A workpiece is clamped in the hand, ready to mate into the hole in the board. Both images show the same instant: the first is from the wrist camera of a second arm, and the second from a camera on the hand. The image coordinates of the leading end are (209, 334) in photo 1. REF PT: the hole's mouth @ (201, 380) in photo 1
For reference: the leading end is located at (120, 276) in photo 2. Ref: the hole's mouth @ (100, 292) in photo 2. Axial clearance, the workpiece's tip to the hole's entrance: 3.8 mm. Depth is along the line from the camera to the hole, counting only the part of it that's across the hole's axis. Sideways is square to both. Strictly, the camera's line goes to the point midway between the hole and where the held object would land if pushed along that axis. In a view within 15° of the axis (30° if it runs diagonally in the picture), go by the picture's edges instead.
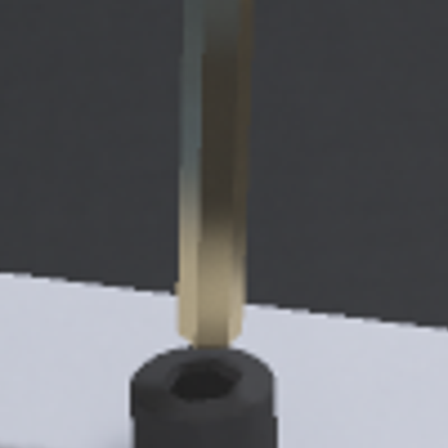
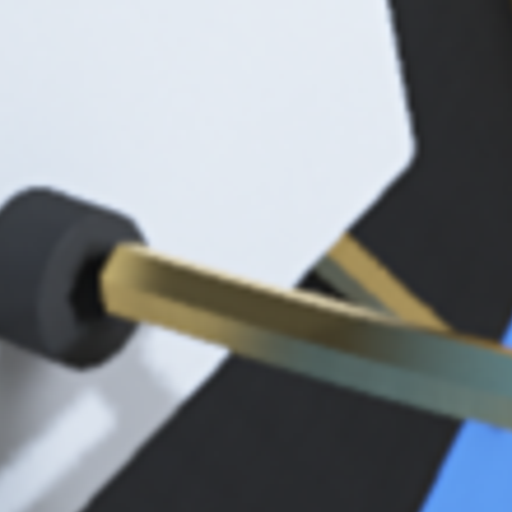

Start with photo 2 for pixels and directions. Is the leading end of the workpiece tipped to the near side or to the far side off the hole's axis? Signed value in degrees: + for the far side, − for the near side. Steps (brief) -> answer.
If it were straight, the workpiece would be seen about 51° from end-on
It's seen about 56° from end-on
Its tail end leans 56 - 51 = 5° to the far side, so its leading end points to the near side
So: -5

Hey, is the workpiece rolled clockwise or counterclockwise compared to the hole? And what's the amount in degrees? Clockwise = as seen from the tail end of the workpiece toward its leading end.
clockwise, 7°

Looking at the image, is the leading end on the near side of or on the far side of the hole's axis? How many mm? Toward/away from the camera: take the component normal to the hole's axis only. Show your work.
Photo 2: leading end at (120, 276), hole at (100, 292)
Photo 1: leading end at (209, 334), hole at (201, 380)
Let g be the gap along the axis, d the offset away from photo 2's camera, and s the offset downward in photo 2
s ≈ -2.0 mm
In photo 2 it looks 1.3 mm out along the axis: 0.77 g + 0.64 d + 0.01 s = 1.3
In photo 1 it looks 4.8 mm out along the axis: 0.85 g - 0.49 d - 0.18 s = 4.8
Solving: g = 3.8 mm, d = -2.5 mm
So: near side, 2.5 mm

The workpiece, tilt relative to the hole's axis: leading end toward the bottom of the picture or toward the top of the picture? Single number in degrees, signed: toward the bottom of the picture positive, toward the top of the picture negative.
2

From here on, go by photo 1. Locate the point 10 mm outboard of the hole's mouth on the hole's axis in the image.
(198, 299)

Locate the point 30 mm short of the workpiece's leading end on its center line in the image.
(216, 89)

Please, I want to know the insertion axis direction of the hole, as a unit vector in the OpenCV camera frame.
[0.10, 0.85, 0.52]

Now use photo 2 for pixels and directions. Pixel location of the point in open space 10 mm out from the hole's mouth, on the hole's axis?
(183, 323)

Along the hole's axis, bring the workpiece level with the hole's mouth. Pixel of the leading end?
(90, 265)

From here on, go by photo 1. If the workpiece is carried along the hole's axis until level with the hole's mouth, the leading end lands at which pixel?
(211, 364)

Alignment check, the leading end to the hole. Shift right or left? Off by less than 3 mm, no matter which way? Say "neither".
neither
